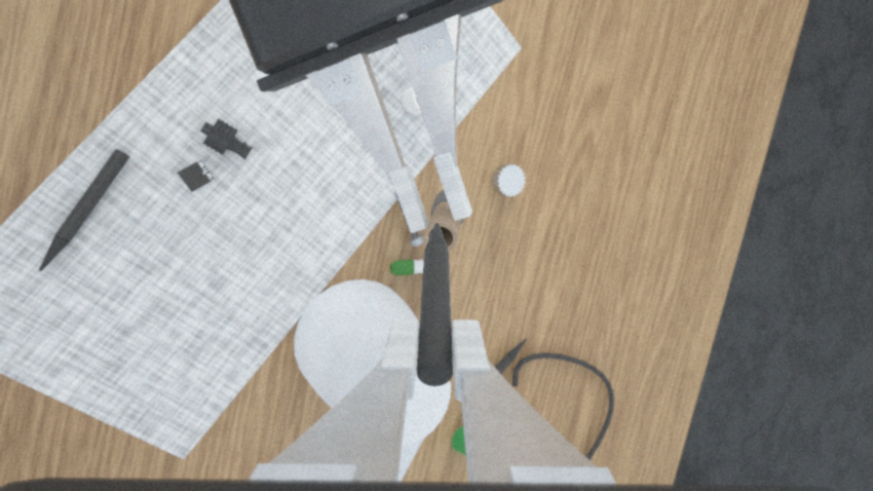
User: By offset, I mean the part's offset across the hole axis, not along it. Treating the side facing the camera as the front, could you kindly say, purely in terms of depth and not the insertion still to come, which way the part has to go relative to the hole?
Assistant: Toward the back
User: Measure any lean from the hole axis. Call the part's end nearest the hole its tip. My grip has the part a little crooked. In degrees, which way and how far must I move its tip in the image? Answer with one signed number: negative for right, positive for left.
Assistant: -7°
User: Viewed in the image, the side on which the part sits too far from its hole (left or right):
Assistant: Left
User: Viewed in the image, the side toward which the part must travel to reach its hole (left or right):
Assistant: Right
